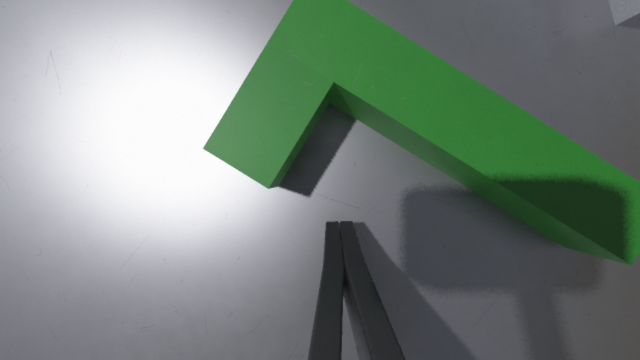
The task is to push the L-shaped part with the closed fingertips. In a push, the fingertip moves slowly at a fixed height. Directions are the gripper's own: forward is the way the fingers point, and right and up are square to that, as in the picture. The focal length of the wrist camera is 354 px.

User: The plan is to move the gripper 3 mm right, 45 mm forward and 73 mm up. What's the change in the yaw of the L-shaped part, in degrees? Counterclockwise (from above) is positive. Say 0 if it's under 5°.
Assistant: -23
